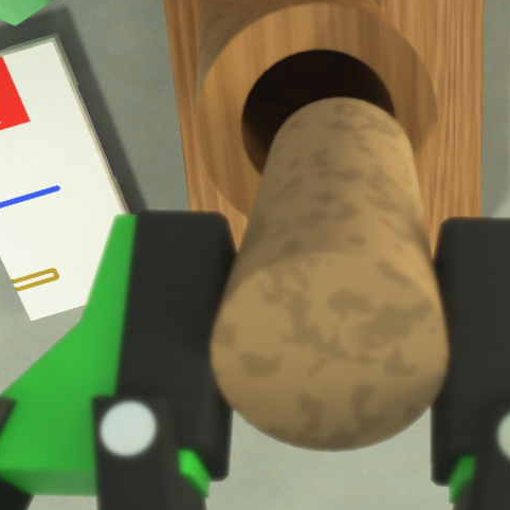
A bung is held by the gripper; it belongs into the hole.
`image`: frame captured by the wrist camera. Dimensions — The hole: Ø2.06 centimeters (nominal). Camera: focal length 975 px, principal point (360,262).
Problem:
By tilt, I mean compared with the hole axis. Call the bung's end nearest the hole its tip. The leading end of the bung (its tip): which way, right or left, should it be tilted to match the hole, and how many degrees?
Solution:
Left, 9°
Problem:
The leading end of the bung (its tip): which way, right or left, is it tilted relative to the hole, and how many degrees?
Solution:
Right, 9°
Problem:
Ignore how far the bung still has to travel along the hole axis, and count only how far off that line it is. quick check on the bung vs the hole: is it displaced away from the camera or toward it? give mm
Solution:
away from the camera, 4.9 mm
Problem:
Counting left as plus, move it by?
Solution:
0.8 mm
